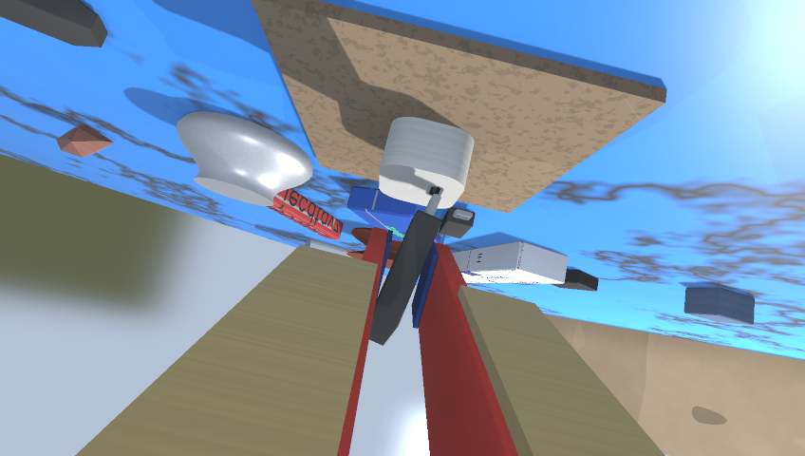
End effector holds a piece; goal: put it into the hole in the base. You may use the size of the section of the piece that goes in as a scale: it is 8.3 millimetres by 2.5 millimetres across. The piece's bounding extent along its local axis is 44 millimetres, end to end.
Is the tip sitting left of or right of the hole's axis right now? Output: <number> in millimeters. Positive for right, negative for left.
+0.7

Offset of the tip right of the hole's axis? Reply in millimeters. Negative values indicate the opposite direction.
+0.7

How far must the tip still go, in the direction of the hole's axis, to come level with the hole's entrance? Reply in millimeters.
2.2 mm

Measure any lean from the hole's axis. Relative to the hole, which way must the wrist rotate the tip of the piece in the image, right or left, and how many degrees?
Left, 10 degrees

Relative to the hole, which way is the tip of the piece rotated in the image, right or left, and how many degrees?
Right, 10 degrees

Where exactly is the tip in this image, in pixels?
(435, 197)

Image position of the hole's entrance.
(434, 191)

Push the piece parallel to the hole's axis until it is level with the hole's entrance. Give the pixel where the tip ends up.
(437, 191)

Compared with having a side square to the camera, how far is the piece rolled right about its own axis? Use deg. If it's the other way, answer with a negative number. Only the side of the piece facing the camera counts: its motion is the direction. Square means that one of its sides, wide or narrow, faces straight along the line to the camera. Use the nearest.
+4

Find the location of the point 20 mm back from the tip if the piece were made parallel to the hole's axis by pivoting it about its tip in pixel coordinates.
(420, 264)

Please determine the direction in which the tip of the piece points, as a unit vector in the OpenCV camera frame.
[0.39, -0.90, 0.21]

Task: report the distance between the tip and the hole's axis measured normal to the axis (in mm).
1.0
